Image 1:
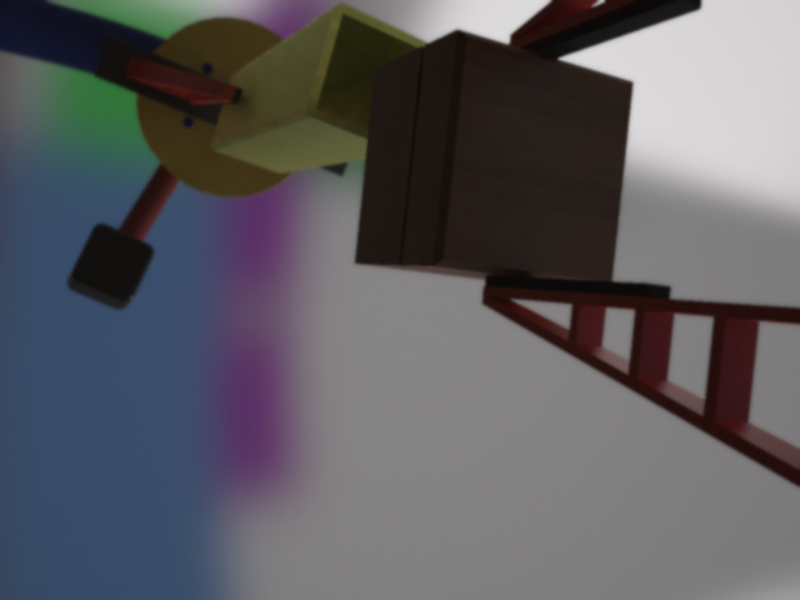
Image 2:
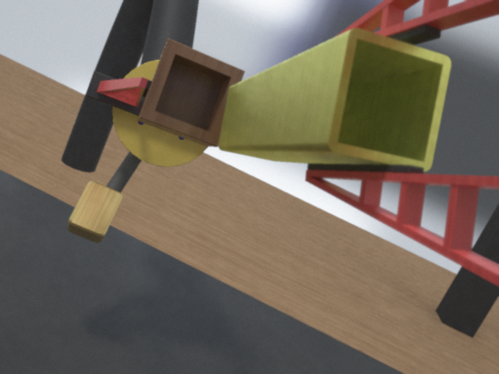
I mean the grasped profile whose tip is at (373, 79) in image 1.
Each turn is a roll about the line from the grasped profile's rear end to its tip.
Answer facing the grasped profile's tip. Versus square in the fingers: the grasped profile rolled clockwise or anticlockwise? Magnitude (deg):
3° anticlockwise
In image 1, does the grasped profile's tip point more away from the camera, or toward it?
toward
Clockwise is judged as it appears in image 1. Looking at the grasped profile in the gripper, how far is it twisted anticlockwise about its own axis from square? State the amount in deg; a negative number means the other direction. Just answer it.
3
